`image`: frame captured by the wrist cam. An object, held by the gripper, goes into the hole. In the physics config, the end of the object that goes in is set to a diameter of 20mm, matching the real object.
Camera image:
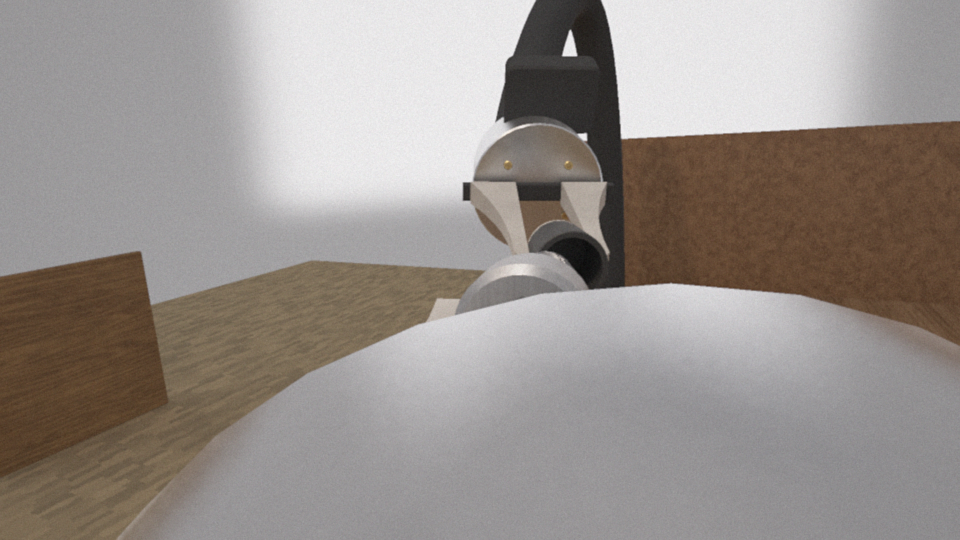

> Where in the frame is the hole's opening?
(571, 268)

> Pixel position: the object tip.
(545, 280)

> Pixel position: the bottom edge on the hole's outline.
(570, 297)

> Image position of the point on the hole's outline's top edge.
(572, 237)

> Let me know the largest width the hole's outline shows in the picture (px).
62

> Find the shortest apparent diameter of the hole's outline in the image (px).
59

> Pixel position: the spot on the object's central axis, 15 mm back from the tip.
(542, 288)

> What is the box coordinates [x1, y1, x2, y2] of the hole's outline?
[541, 237, 602, 297]

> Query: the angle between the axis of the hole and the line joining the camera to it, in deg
14

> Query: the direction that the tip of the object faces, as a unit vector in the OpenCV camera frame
[0.19, -0.16, 0.97]

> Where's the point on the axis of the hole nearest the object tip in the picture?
(577, 274)

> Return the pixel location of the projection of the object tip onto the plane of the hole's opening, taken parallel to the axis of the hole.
(542, 273)

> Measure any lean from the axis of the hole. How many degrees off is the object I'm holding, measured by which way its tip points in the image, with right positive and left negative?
11°

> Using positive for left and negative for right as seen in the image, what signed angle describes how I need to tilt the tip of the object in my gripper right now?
11°

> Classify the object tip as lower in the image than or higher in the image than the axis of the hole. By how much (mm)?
2.0 mm lower

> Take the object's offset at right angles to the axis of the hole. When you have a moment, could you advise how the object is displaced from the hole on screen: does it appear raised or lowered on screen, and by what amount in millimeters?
Lowered, 2.0 mm

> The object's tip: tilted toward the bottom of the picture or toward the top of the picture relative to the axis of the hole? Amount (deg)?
1° down

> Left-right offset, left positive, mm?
10.2 mm

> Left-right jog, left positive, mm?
-10.2 mm

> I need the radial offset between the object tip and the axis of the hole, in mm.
10.4
